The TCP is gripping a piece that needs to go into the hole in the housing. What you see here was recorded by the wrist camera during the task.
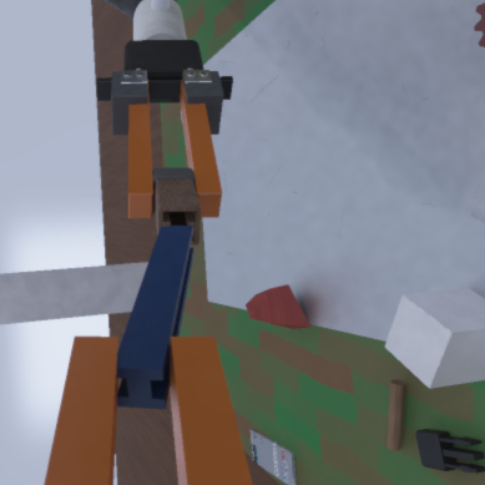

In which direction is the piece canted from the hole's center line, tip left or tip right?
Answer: right
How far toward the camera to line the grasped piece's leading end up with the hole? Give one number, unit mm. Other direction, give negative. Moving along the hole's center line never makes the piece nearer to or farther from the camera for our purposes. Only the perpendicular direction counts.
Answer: -2.5
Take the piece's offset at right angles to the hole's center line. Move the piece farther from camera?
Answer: Yes
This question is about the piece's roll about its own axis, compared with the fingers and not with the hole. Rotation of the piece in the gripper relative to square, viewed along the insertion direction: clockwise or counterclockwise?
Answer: Counterclockwise
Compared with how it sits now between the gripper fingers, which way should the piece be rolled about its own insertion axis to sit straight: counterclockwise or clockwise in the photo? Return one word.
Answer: clockwise
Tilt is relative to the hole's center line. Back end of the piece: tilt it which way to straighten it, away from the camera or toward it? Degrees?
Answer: Away from the camera, 3°
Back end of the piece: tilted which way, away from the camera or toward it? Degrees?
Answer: Toward the camera, 3°
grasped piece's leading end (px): (177, 240)
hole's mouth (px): (179, 226)
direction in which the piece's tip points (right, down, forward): [0.20, -0.45, 0.87]
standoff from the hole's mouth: 18.8 mm
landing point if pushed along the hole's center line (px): (174, 222)
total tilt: 10°
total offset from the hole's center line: 3.1 mm
